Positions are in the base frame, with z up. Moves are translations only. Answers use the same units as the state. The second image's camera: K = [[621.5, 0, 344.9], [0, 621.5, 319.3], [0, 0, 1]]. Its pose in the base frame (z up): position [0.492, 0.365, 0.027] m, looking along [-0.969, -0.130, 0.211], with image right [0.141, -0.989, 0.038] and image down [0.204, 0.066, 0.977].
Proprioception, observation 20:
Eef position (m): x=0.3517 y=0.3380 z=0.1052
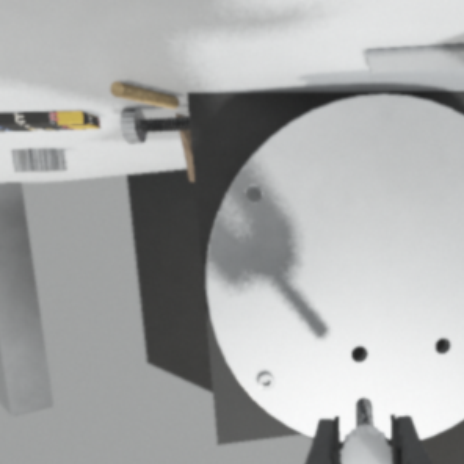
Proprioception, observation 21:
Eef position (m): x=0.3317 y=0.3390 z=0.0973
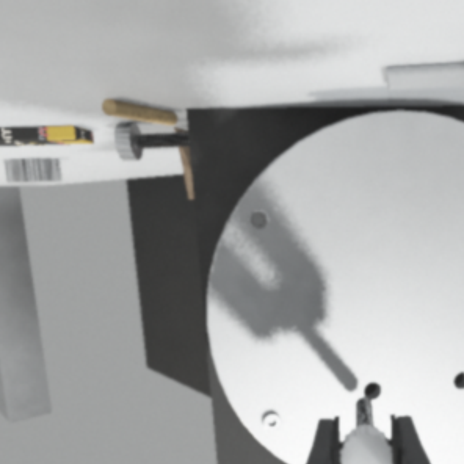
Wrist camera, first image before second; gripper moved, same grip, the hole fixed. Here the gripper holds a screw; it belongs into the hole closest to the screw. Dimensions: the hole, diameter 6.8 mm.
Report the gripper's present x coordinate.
0.3317
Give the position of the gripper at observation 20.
x=0.3517 y=0.3380 z=0.1052
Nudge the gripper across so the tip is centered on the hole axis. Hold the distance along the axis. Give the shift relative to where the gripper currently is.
x=-0.0005 y=-0.0052 z=-0.0020
